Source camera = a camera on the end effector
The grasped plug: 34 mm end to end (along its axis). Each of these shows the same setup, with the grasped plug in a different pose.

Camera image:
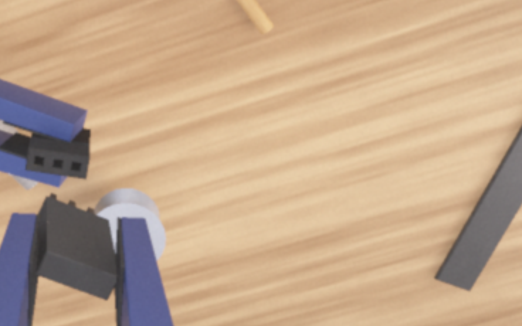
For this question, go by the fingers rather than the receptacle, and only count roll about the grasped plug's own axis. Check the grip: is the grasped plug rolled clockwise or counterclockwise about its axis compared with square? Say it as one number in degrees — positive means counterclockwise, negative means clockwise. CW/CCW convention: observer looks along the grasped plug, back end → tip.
-22.1

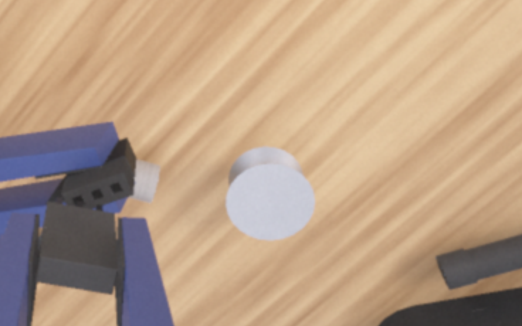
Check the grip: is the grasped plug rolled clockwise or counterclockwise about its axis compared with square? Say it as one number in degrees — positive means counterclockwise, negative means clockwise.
-8.4

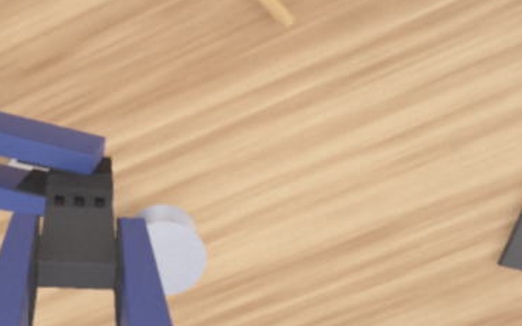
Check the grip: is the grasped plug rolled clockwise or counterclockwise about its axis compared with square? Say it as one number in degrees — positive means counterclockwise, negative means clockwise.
0.0

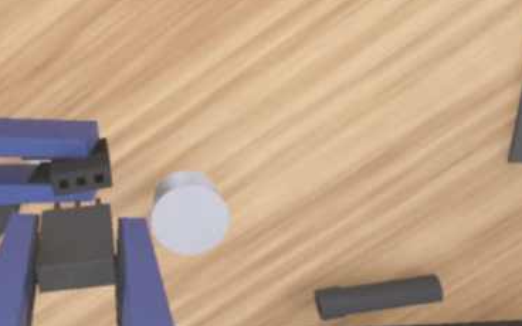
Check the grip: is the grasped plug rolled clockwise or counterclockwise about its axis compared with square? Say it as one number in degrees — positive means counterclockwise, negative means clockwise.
9.2

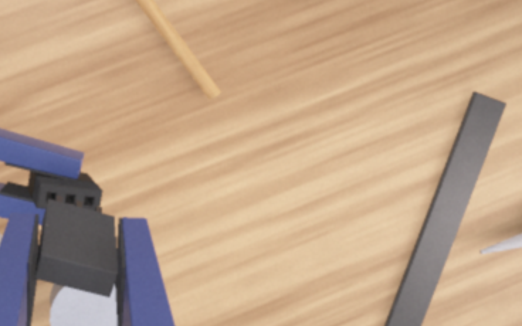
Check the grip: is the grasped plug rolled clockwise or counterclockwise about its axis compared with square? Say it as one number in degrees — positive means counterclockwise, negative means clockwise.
-13.6

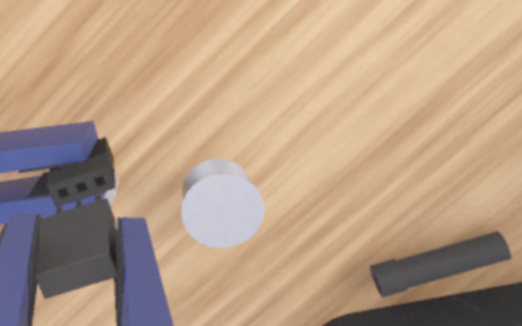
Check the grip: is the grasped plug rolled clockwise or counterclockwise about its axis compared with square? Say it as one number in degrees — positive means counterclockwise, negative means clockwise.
21.9

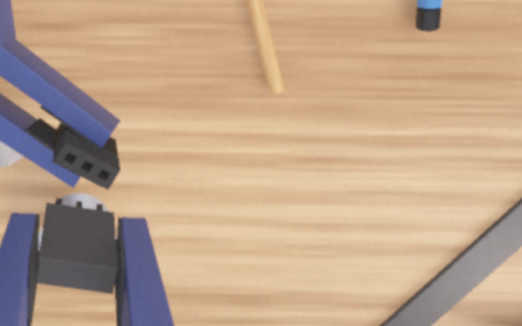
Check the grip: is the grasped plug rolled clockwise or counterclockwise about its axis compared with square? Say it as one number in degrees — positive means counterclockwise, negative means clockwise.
-6.6

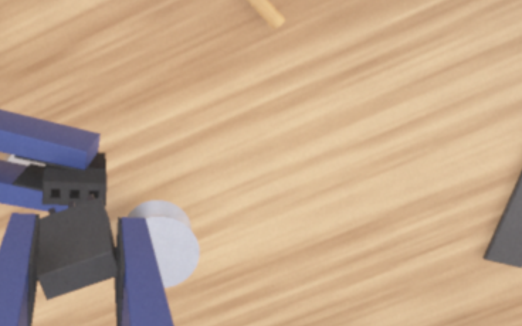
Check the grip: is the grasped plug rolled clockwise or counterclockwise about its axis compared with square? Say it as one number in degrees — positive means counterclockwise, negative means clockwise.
21.4
